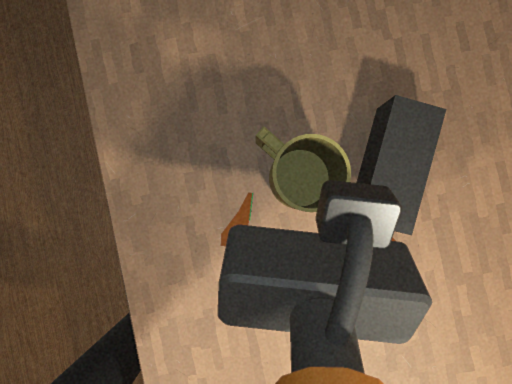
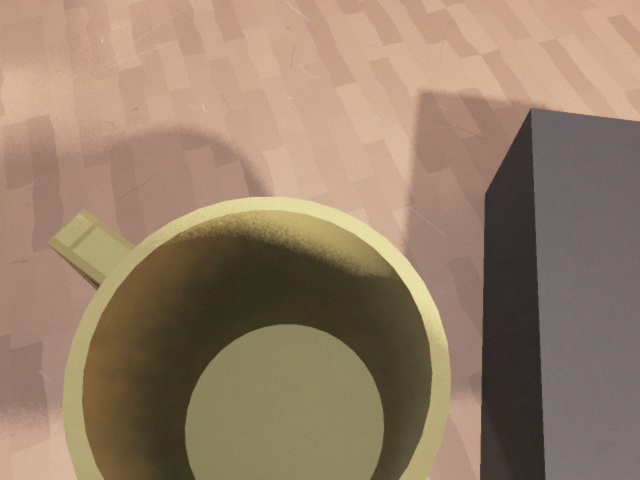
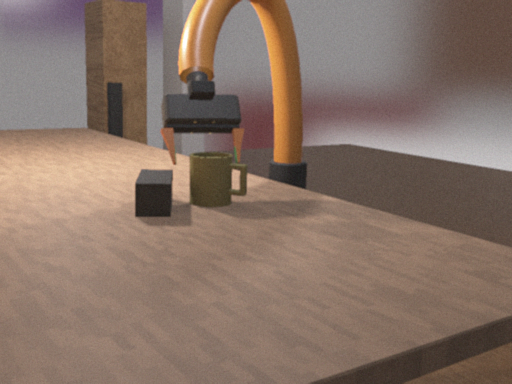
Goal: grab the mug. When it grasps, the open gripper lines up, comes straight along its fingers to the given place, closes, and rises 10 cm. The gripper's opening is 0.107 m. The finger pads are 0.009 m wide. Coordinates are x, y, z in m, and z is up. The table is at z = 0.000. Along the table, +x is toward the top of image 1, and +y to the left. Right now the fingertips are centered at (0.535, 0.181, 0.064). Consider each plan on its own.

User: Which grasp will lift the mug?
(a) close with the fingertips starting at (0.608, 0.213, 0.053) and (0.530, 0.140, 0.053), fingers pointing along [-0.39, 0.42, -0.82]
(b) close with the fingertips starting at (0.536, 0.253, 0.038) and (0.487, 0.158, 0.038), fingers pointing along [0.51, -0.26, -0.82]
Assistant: (a)

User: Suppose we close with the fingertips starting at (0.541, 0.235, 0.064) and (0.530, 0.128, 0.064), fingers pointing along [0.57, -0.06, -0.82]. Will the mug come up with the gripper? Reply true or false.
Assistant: false

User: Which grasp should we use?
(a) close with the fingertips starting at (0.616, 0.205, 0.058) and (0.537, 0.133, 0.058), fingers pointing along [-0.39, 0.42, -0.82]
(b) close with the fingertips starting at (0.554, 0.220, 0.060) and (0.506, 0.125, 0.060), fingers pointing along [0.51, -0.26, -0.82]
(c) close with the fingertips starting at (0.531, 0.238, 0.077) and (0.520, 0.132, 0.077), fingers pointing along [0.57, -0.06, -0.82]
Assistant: (a)

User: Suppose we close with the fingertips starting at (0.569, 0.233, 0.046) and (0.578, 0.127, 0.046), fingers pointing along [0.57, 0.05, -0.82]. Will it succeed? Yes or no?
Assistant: Yes

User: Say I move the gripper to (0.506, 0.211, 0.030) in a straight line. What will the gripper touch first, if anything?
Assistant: Nothing
